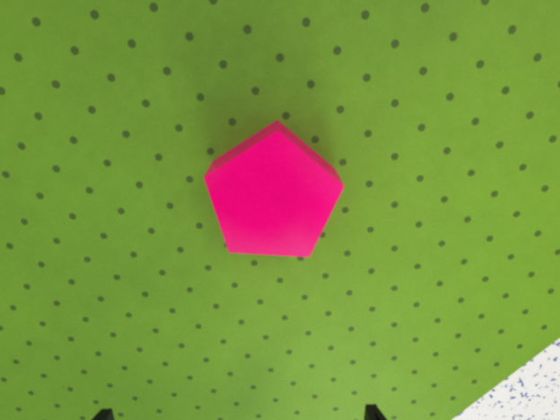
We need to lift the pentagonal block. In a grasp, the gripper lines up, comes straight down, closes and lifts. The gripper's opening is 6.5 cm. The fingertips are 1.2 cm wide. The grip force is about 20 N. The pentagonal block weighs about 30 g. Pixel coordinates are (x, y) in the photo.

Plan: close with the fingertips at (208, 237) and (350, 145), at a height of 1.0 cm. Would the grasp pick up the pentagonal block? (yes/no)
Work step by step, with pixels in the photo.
Way in: clear.
The fingers overlap it by 1.1 cm from their tips.
Width at the pads: 4.7 cm
Once gripped, the pads press on it about 10° from head-on.
Weight: about 30 g
Center of mass: (273, 192), 0.2 cm horizontally from the middle of where it's gripped
The pads can hold that.
Answer: yes
